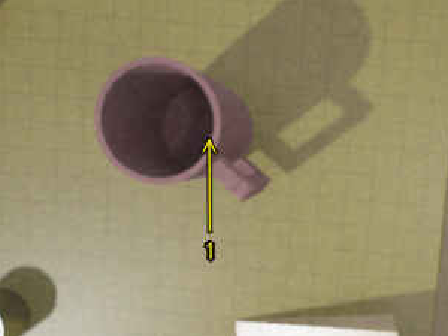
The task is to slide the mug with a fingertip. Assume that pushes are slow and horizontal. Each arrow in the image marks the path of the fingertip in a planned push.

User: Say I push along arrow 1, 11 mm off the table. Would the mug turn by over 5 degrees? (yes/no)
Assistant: no
